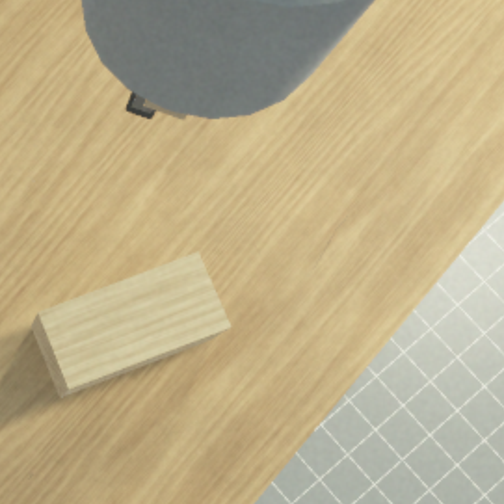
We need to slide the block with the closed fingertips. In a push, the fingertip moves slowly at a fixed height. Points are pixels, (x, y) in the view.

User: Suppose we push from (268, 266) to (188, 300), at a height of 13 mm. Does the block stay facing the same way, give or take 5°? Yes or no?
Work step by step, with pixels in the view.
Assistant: In the view, it goes mostly left.
The center of mass is at (127, 326).
The push's line passes through the center of mass.
Pushing left, through the center of mass, slides it with almost no turn.
Answer: Yes
